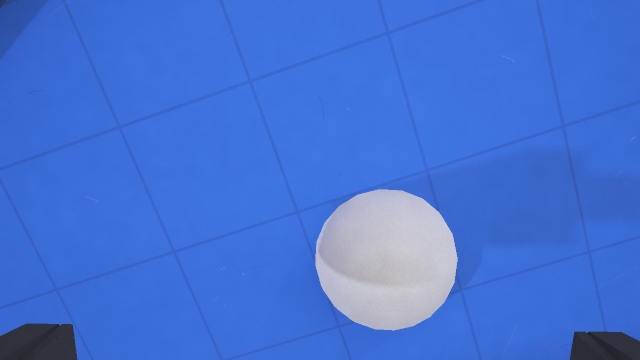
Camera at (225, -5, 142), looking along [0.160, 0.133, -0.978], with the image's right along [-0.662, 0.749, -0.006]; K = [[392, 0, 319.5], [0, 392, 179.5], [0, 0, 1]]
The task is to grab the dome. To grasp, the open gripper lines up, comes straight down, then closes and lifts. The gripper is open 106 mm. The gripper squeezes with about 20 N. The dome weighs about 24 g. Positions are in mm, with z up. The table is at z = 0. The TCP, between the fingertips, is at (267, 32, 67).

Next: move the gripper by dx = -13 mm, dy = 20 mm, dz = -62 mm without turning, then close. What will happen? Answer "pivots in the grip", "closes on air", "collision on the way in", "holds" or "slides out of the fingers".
holds

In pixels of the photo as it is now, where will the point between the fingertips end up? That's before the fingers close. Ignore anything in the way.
(385, 258)

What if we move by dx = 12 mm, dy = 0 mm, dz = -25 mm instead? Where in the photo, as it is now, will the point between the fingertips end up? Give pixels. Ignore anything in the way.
(295, 328)

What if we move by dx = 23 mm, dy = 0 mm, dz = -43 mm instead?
(276, 320)

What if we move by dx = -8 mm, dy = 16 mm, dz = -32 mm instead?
(380, 303)
